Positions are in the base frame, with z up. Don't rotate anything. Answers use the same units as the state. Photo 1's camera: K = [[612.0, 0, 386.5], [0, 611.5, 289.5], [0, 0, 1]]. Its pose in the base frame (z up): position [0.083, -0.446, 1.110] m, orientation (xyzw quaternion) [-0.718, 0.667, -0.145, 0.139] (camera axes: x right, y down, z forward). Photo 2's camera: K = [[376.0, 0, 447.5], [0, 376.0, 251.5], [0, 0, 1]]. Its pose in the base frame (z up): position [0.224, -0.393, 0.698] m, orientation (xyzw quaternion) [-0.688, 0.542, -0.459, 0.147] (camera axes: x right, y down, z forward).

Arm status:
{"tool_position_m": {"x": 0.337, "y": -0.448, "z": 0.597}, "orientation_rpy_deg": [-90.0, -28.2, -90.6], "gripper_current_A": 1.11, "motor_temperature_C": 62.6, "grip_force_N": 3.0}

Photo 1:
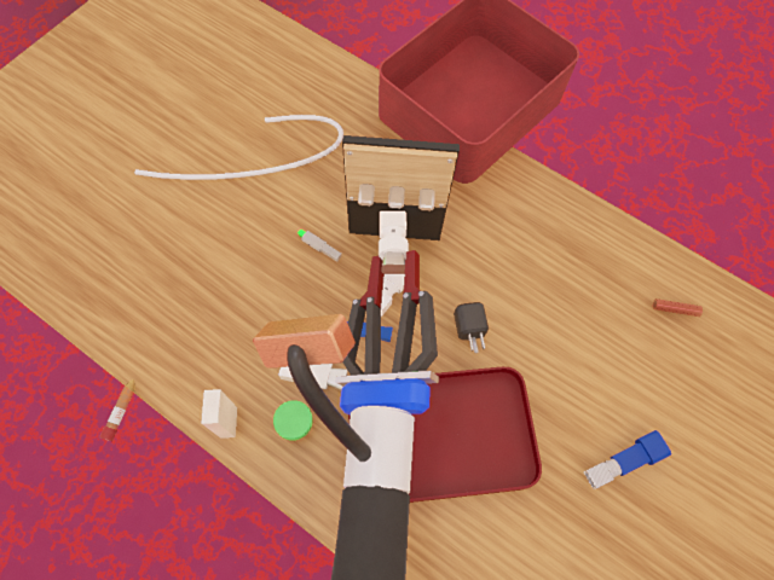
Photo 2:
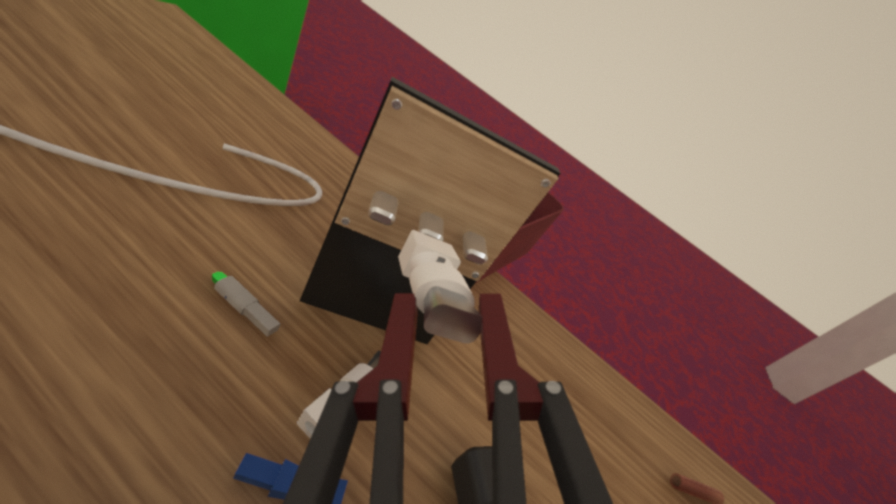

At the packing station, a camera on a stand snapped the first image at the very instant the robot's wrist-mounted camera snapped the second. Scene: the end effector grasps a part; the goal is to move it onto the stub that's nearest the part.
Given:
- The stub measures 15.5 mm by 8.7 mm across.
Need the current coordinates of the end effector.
{"x": 0.337, "y": -0.448, "z": 0.597}

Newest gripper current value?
1.11 A

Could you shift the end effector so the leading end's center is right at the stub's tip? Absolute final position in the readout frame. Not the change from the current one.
{"x": 0.350, "y": -0.451, "z": 0.597}
